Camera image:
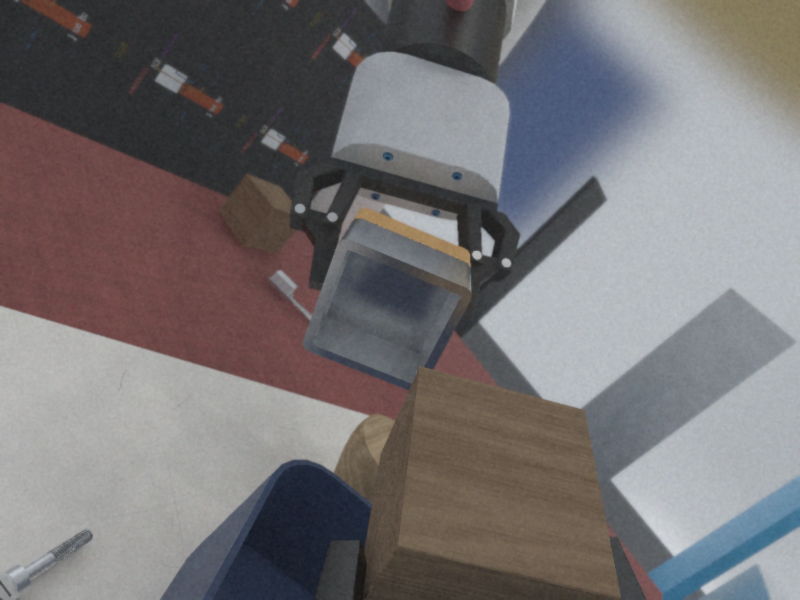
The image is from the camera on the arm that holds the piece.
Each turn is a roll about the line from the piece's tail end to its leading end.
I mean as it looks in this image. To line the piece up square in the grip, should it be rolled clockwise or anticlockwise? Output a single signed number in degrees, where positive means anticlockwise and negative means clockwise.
+21
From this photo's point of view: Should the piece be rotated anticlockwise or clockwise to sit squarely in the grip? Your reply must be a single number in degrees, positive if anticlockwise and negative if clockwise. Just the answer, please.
+21
